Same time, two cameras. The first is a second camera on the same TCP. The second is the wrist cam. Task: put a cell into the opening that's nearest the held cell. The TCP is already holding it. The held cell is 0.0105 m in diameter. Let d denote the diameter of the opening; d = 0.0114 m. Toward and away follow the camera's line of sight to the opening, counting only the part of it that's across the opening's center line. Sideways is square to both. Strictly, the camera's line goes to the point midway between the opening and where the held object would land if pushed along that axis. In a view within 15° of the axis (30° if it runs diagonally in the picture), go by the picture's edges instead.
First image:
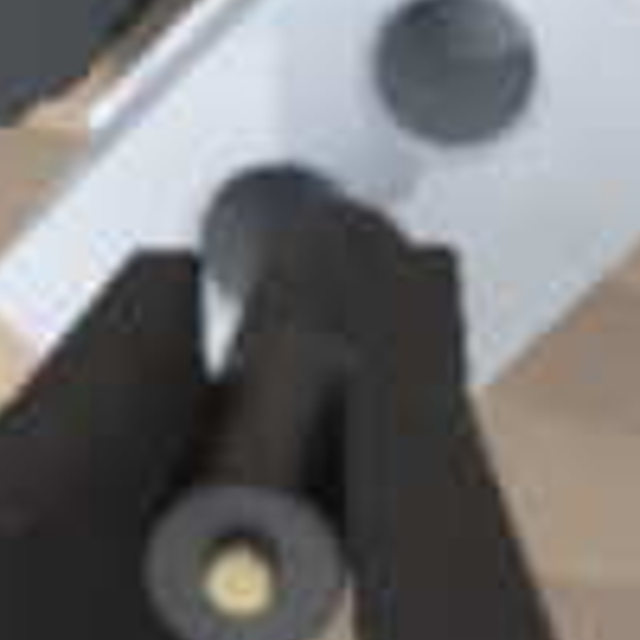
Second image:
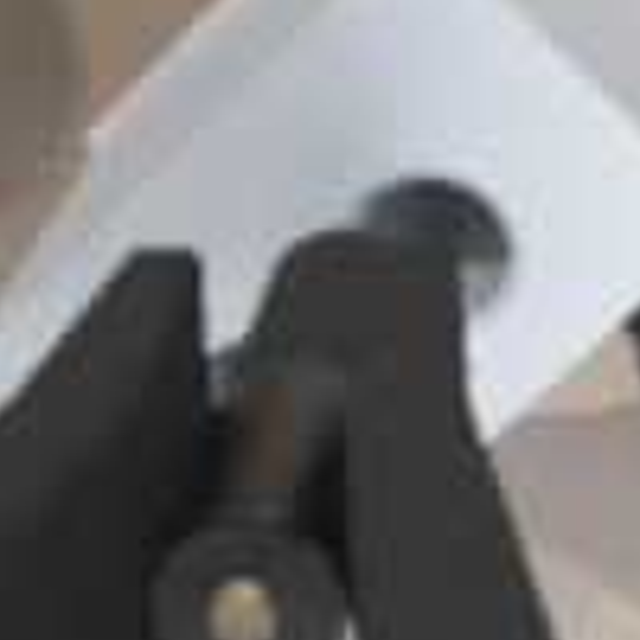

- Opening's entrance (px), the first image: (278, 244)
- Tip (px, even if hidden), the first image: (342, 270)
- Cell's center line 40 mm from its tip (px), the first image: (254, 536)
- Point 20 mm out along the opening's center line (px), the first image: (239, 337)
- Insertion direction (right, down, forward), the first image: [-0.05, -0.24, 0.97]
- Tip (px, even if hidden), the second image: (343, 299)
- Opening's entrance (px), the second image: (429, 259)
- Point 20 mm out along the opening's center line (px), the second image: (397, 383)
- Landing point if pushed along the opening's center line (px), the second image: (356, 261)
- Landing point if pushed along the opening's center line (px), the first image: (351, 242)
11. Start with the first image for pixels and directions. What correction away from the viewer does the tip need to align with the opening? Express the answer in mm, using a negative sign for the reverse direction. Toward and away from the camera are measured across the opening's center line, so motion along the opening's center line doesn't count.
2.0
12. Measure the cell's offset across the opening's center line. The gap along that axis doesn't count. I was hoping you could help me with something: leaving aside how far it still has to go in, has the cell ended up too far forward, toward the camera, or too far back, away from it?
forward
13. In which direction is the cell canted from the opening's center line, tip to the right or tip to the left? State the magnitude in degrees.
0.0°
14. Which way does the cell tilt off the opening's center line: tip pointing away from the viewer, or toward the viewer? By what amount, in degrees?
Toward, 3.0°
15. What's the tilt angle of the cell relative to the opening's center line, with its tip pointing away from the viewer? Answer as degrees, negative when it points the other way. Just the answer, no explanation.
-3.0
